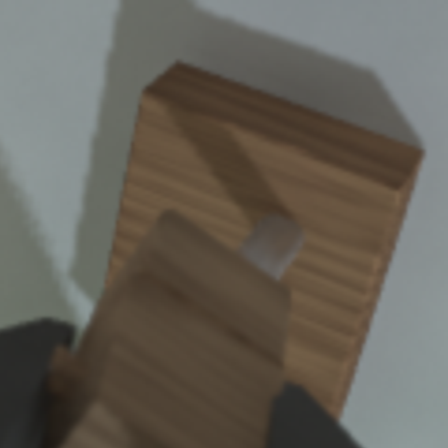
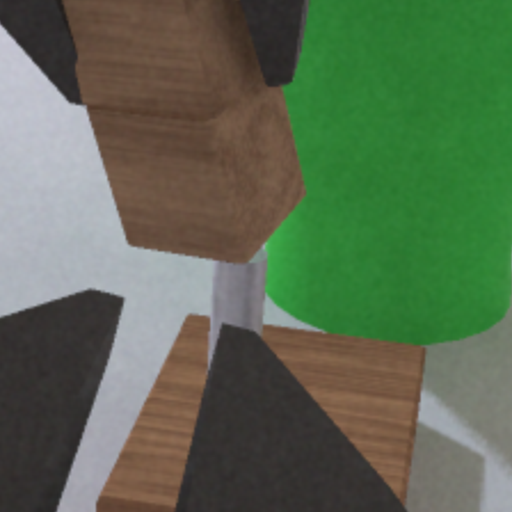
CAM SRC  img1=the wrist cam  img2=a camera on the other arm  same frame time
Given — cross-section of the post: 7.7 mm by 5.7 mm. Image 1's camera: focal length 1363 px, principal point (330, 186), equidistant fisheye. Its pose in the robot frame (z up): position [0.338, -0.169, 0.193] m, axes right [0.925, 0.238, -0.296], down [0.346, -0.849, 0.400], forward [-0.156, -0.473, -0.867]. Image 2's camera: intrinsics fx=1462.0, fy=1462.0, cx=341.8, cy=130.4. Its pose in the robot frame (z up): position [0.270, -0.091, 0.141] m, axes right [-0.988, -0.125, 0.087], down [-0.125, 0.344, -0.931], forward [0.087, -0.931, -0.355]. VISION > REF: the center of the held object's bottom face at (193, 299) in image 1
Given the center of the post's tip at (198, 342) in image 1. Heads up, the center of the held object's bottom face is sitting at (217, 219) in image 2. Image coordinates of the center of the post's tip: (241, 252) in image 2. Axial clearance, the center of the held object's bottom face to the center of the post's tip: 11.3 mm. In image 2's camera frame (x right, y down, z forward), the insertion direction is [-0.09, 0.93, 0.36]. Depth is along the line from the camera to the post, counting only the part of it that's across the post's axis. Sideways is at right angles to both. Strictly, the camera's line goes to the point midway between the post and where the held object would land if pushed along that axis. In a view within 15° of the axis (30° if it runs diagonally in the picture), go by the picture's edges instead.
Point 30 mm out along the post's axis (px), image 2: (255, 52)
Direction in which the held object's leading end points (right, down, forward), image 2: [0.18, 0.85, 0.50]
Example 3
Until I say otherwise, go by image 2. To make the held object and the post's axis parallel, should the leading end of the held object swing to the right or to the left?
Left
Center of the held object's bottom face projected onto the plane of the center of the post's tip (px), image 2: (213, 296)
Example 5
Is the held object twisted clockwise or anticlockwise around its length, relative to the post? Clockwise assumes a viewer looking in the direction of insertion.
Clockwise
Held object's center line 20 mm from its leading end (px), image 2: (182, 87)
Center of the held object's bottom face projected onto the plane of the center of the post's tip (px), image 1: (226, 258)
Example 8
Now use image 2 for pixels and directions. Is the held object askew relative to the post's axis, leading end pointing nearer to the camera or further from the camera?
Further
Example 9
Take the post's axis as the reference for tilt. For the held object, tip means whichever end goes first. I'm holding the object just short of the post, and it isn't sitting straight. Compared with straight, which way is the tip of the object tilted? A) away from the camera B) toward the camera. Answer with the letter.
A
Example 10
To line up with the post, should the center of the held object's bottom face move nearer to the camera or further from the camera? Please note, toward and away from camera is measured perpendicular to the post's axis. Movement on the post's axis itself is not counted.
Further
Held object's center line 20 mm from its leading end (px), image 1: (172, 369)
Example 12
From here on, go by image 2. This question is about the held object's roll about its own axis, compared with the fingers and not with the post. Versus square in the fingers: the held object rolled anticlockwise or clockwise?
Clockwise
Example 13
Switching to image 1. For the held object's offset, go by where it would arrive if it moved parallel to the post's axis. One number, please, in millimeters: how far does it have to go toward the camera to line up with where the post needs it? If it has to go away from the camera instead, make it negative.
-13.7 mm
